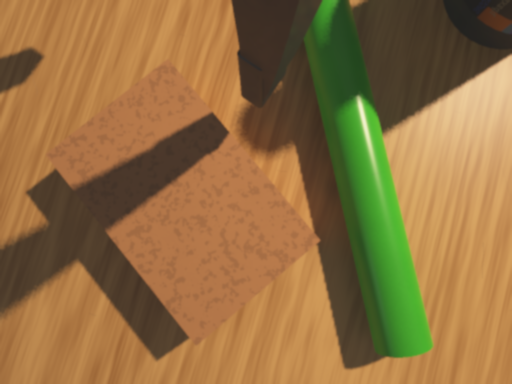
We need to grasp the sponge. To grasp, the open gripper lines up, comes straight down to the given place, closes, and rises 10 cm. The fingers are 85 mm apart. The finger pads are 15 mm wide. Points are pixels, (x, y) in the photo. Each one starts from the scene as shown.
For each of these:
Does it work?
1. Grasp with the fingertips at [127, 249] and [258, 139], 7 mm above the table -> Yes
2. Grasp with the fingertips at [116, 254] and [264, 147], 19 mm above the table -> Yes
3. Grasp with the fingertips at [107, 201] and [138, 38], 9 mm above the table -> No
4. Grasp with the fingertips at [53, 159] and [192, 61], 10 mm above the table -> Yes
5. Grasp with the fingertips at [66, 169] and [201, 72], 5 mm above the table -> Yes
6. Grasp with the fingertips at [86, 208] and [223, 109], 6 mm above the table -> Yes
